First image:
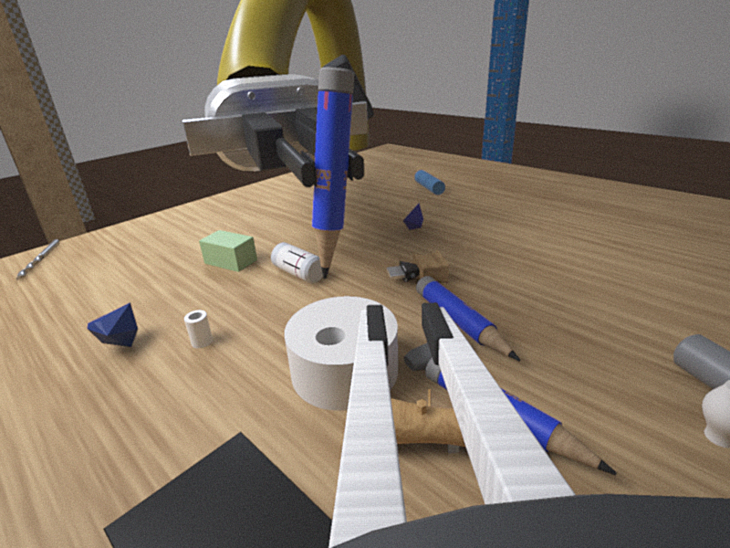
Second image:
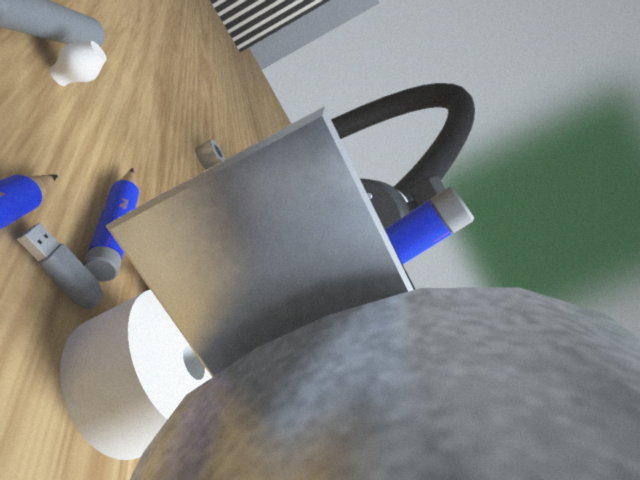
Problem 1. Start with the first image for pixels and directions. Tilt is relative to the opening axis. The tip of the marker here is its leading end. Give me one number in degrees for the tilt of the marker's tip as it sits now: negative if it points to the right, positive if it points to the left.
+9°

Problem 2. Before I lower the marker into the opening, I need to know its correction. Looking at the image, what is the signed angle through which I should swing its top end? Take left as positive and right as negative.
9°

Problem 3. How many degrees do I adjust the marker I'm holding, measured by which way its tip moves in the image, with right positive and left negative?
9°

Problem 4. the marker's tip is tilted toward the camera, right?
yes

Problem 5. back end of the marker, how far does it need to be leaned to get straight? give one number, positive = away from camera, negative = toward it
-9°
